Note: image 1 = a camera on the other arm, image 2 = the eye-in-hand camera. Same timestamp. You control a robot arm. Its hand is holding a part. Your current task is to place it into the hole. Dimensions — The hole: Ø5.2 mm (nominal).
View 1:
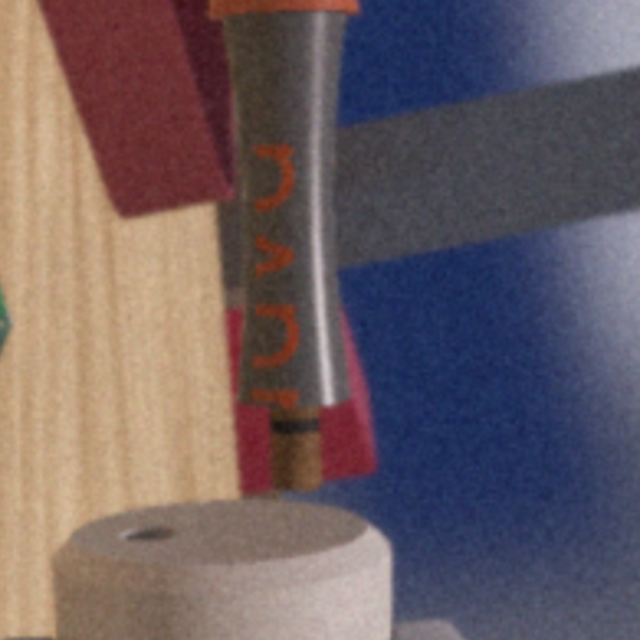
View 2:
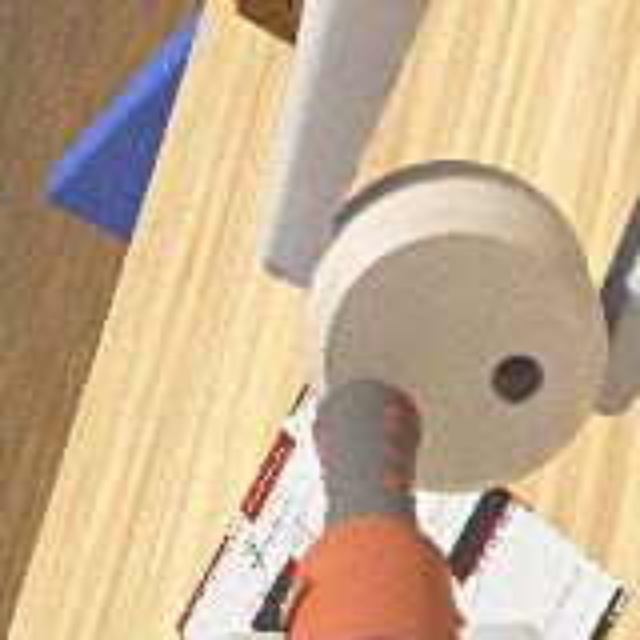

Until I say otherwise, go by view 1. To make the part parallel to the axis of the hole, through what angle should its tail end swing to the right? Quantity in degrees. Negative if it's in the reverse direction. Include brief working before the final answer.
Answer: Leading end at [296, 487]
30 mm back along its center line: [287, 153]
If it were straight, that would be at [287, 153]
The difference has a component of 0.0 px to the right
At about 11.38 px/mm, that's 0.0 / 11.38 = 0.0 mm
Its tail end leans asin(0.0 / 30) = 0° that way
Answer: 0
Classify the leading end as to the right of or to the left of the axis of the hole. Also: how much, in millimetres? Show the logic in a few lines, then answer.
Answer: Leading end at [296, 487], hole at [149, 534]
Gap along the axis ≈ 2.4 mm
Pushed straight in, it lands at [297, 512]
Its miss has a component of 148.5 px to the right
Scale that way ≈ 11.01 px/mm
Offset = 148.5 / 11.01 = 13.5 mm
Answer: Right, 13.5 mm
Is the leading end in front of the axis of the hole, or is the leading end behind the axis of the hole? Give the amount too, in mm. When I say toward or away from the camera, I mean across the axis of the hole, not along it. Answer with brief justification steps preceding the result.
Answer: View 1: leading end at [296, 487], hole at [149, 534]
View 2: leading end at [365, 397], hole at [518, 379]
Let g be the gap along the axis, d the offset away from view 1's camera, and s the offset to the right in view 1
s ≈ 13.5 mm
In view 1 it looks 3.7 mm out along the axis: 0.98 g + 0.22 d - 0.01 s = 3.7
In view 2 it looks -1.5 mm out along the axis: 0.37 g + 0.74 d - 0.56 s = -1.5
Solving: g = 2.3 mm, d = 7.0 mm
Answer: Behind, 7.0 mm
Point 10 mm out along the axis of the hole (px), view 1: [143, 422]
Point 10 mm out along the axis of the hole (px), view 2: [526, 418]
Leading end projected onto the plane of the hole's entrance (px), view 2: [365, 388]
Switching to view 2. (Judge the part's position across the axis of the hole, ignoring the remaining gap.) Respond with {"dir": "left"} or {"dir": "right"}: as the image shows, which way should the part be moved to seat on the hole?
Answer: {"dir": "right"}
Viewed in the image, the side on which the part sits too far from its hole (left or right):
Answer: Left
